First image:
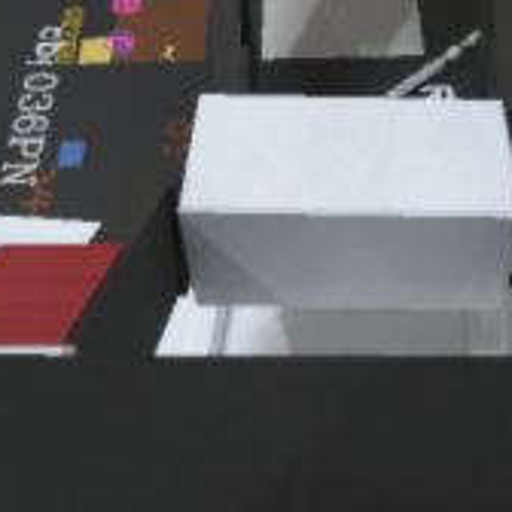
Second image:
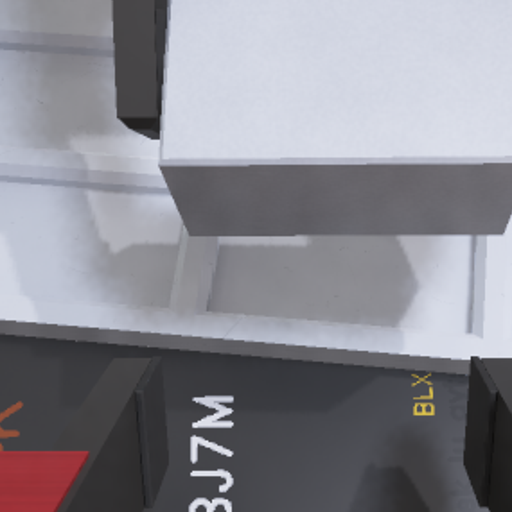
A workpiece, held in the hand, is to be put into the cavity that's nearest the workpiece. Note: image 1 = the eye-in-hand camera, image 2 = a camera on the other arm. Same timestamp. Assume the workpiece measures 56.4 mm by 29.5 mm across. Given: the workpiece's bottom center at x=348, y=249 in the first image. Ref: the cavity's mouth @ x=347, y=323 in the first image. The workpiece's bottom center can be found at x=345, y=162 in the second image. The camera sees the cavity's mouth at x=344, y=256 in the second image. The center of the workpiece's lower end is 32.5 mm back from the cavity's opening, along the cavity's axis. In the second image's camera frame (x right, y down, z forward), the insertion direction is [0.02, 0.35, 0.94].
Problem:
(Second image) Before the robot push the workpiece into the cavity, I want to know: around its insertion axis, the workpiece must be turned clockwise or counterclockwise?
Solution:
Clockwise
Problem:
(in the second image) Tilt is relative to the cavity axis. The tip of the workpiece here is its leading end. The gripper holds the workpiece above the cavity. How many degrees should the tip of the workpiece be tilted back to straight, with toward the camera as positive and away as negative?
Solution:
+8°
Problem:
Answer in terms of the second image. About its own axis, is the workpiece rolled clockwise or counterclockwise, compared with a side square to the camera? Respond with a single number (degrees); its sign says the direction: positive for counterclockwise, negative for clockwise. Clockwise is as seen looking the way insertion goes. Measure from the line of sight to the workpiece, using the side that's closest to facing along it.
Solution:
-1
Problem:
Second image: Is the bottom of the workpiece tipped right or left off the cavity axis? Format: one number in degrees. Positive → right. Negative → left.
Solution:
1
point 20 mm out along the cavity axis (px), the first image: x=347, y=280
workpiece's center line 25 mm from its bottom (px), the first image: x=351, y=157
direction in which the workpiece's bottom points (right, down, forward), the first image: [-0.03, 0.67, 0.74]
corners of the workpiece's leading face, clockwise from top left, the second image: x=201, y=96, x=494, y=92, x=498, y=232, x=194, y=234
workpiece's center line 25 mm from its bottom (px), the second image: x=344, y=81
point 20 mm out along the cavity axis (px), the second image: x=346, y=202
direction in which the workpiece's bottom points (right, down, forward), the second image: [0.04, 0.21, 0.98]
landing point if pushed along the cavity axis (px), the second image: x=343, y=256
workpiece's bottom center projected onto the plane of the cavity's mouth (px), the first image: x=348, y=323
